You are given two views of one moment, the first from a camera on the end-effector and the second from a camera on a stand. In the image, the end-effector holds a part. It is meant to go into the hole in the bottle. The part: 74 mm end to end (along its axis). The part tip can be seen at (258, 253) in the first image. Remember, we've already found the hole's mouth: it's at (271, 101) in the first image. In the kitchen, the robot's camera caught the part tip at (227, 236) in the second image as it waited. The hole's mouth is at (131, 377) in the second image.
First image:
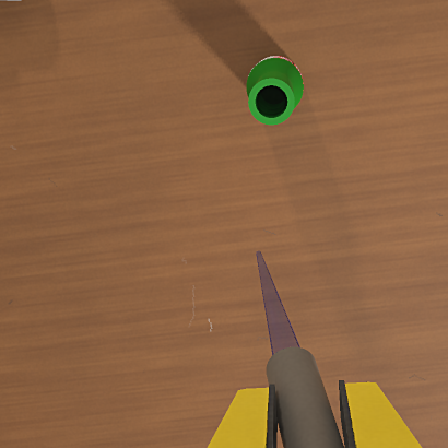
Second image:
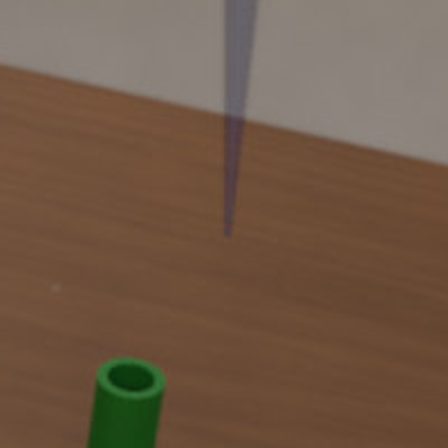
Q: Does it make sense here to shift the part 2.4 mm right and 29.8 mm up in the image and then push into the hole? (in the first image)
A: No. Tilt the part's tail end 10° left and 14° up in the image, pivoting on its tip. Then make that move, and guide it straight in.
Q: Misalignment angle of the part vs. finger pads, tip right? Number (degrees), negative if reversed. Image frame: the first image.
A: -9
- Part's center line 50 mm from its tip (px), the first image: (304, 414)
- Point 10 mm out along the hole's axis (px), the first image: (270, 105)
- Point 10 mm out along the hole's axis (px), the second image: (140, 317)
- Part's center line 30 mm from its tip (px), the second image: (239, 33)
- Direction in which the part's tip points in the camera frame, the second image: [-0.04, 0.97, 0.24]
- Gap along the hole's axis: 7.3 mm
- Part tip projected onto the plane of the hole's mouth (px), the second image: (220, 279)
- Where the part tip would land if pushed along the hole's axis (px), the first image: (259, 244)
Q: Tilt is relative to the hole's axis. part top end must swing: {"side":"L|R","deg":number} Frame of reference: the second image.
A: {"side":"R","deg":6}
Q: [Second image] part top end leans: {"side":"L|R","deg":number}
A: {"side":"L","deg":6}
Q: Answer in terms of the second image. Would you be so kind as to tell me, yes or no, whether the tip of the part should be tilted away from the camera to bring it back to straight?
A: Yes
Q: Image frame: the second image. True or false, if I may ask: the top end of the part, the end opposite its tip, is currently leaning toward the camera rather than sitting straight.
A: False
